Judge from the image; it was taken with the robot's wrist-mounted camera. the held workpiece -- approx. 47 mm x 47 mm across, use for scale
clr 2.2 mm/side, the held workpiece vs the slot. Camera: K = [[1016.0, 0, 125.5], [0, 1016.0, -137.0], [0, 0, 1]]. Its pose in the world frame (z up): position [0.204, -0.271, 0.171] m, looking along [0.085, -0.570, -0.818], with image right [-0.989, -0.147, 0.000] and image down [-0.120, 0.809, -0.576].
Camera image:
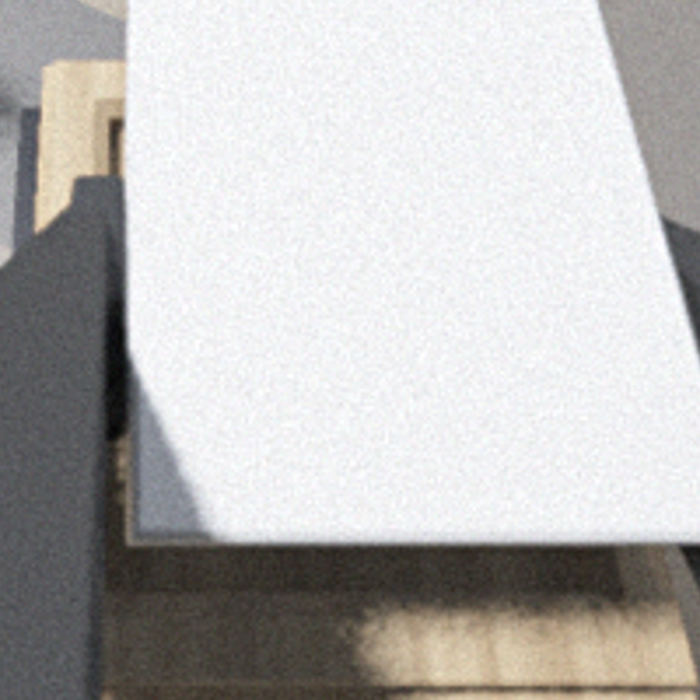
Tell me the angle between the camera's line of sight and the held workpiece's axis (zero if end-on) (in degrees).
15.6 degrees
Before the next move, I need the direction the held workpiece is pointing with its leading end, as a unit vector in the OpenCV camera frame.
[-0.01, 0.56, 0.83]
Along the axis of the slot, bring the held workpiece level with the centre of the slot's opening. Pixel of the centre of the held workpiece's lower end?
[324, 305]
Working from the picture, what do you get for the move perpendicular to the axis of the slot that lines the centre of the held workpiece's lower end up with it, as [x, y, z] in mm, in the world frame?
[-0.2, 1.9, 0.0]
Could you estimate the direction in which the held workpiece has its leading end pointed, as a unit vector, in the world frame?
[0.01, -0.02, -1.00]
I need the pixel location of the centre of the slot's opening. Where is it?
[326, 322]
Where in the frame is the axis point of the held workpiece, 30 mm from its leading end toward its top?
[387, 231]
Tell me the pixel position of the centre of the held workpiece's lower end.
[329, 299]
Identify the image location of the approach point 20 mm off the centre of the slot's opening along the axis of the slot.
[358, 282]
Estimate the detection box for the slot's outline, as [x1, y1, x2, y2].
[103, 112, 605, 593]
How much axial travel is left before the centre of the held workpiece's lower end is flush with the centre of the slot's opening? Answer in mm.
Hard to tell when looking along the axis: probably 0 to 14 mm. A side view would help.
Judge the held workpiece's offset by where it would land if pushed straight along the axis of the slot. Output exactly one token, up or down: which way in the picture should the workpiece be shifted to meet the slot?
down
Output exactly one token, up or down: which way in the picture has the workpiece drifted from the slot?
up
